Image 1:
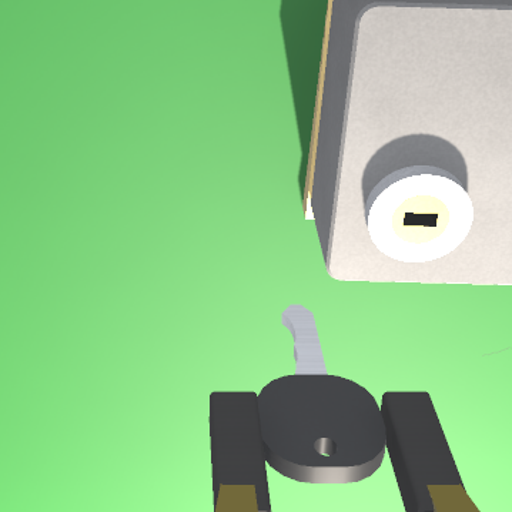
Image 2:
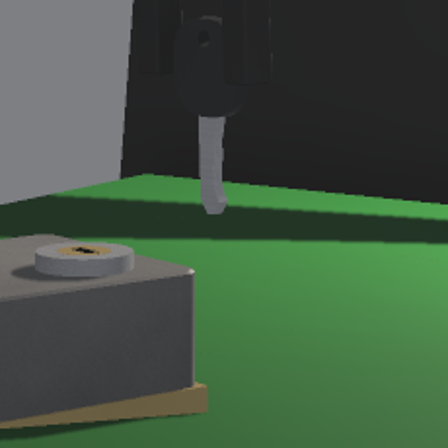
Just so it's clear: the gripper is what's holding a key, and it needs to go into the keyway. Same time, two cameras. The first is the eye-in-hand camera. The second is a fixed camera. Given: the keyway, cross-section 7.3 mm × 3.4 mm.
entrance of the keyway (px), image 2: (84, 250)
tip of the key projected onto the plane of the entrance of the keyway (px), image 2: (214, 259)

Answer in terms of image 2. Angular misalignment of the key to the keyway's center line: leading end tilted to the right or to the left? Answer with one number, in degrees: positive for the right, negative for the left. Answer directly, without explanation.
2

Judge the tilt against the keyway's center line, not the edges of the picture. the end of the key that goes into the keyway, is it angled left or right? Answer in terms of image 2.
right
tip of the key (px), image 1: (295, 309)
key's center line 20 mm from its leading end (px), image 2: (212, 125)
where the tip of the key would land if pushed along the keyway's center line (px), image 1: (289, 278)
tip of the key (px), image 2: (214, 213)
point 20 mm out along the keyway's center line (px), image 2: (84, 164)
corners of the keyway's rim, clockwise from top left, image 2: (69, 249), (81, 247), (99, 252), (87, 253)
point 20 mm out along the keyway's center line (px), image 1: (445, 276)
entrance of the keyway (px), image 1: (420, 219)

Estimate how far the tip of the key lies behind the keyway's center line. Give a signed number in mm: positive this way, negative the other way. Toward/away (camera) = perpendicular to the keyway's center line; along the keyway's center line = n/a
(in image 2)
-11.4

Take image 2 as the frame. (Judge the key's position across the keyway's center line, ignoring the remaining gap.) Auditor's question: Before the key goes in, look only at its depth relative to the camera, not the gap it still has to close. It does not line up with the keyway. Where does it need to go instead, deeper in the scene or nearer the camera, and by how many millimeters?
Deeper in the scene, 11.4 mm
